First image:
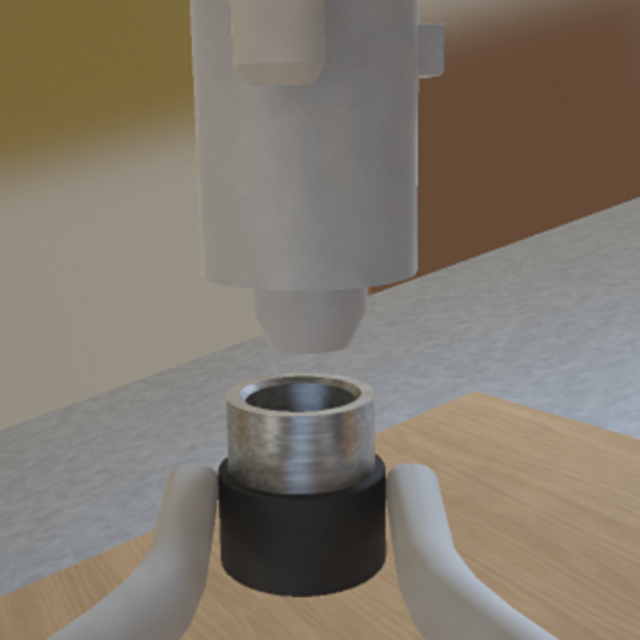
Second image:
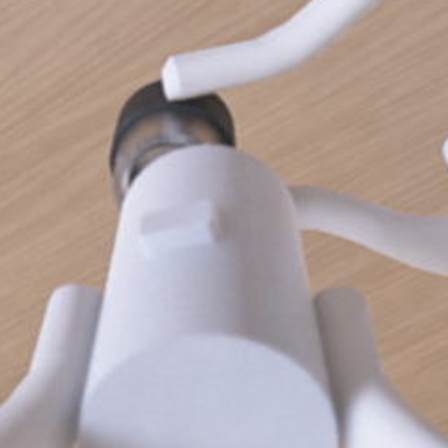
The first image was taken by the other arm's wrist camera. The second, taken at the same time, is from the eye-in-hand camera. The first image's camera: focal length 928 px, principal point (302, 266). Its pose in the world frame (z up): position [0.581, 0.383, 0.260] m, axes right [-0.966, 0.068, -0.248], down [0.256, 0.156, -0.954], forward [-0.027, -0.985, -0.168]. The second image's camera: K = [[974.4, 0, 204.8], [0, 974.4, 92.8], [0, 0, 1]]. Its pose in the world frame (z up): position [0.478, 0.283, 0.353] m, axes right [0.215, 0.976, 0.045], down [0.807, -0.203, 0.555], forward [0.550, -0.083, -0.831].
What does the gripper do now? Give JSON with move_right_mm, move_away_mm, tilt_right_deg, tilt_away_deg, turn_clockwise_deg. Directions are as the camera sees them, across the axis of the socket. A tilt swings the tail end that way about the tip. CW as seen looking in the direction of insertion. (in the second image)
{"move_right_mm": -6.5, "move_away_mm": 2.9, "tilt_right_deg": 0, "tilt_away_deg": 0, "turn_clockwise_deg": 0}
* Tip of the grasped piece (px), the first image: (310, 343)
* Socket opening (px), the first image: (300, 393)
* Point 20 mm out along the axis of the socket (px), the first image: (297, 249)
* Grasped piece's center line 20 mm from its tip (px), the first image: (307, 188)
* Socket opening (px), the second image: (170, 187)
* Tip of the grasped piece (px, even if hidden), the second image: (208, 197)
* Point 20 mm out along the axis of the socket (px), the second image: (165, 245)
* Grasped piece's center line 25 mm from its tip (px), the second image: (208, 278)
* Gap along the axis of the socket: 0.0087 m
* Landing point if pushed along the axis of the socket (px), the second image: (208, 174)
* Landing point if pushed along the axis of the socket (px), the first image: (311, 408)
